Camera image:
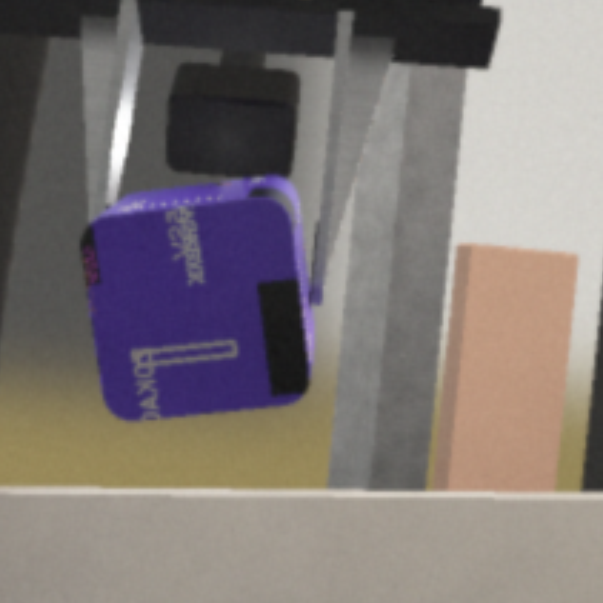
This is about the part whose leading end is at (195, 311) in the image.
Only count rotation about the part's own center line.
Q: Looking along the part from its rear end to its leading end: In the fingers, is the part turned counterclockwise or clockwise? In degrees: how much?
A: 12 deg clockwise
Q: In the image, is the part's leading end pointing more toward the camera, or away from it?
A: Toward
